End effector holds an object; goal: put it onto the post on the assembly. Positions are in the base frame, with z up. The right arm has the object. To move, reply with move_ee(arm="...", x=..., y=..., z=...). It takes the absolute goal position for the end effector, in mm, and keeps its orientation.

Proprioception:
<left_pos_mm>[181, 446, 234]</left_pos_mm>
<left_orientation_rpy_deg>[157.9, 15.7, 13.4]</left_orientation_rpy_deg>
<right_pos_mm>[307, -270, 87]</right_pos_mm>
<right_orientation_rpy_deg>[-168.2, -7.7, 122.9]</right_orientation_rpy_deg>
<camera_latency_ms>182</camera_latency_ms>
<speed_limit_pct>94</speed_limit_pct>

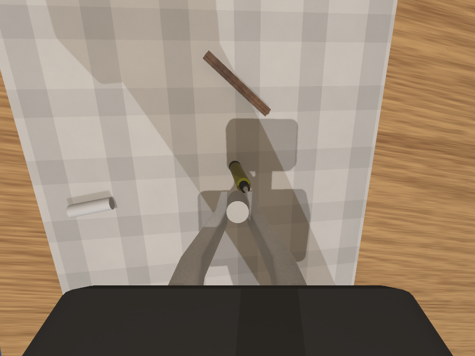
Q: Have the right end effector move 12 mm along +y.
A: move_ee(arm="right", x=307, y=-258, z=87)
